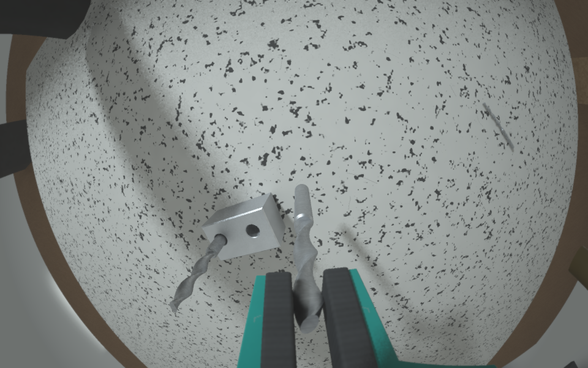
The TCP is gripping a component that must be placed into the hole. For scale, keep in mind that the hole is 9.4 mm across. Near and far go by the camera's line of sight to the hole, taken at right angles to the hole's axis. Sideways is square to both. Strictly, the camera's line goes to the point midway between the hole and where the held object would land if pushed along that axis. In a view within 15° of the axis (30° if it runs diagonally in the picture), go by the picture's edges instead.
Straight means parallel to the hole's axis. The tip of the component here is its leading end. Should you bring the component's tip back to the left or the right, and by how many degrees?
The right, 4°

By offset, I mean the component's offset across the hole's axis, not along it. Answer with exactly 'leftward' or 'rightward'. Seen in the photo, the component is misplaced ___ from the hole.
rightward

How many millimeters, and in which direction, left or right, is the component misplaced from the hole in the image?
18.6 mm, right

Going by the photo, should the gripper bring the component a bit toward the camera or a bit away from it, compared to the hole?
A bit away from the camera, 39.7 mm.

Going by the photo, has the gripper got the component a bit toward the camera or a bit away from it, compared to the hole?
A bit toward the camera, 39.7 mm.
